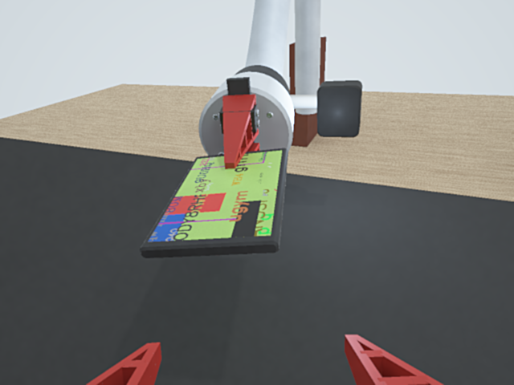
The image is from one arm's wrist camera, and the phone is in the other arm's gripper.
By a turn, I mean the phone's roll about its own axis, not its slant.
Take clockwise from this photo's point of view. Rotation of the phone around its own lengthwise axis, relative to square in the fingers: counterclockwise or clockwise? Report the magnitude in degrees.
5° counterclockwise
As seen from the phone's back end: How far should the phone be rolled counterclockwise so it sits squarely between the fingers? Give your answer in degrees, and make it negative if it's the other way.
5
